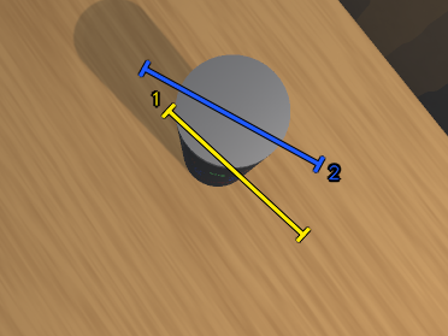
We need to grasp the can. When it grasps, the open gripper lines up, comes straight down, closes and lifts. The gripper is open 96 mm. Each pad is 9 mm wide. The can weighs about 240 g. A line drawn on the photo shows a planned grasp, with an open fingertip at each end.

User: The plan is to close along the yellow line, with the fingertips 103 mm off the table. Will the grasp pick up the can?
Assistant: No.
